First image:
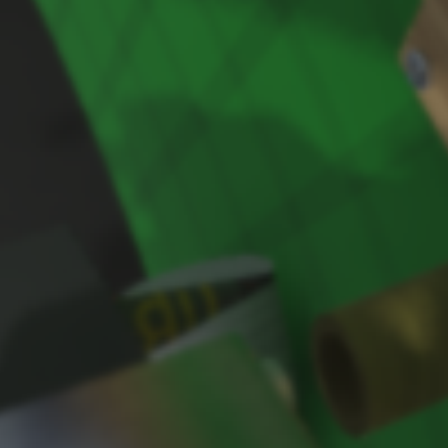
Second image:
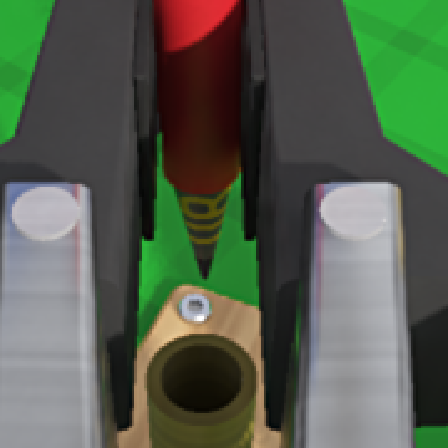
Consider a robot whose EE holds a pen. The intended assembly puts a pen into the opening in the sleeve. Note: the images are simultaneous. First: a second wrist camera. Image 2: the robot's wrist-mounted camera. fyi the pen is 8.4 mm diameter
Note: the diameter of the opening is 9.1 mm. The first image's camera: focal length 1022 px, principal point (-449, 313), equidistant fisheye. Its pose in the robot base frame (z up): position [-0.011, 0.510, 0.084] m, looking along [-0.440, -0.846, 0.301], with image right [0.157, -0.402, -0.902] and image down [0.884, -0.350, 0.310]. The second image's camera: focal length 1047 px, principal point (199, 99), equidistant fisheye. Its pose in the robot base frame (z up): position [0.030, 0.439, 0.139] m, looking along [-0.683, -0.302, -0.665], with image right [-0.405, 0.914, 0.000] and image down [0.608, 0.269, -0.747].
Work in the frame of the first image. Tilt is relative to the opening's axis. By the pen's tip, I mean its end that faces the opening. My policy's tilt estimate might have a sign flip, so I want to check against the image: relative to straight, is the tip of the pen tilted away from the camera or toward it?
The tip is tilted toward the camera.

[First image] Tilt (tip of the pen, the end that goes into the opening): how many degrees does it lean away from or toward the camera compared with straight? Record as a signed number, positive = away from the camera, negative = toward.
-2°

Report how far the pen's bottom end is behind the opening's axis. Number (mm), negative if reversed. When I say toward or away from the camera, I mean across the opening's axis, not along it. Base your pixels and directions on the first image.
8.3

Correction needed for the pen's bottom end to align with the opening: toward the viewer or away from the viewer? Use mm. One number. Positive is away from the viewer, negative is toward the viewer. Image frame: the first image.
-8.3
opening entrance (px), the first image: (339, 376)
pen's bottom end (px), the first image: (274, 276)
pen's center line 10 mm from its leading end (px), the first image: (192, 306)
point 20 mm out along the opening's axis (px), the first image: (160, 444)
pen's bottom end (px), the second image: (204, 276)
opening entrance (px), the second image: (201, 378)
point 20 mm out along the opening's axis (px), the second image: (202, 263)
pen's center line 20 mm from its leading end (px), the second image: (201, 154)
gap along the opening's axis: 0.2 mm
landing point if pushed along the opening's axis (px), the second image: (204, 277)
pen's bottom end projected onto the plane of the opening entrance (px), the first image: (275, 275)

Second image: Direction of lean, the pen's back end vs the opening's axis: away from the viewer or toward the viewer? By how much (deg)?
1° away
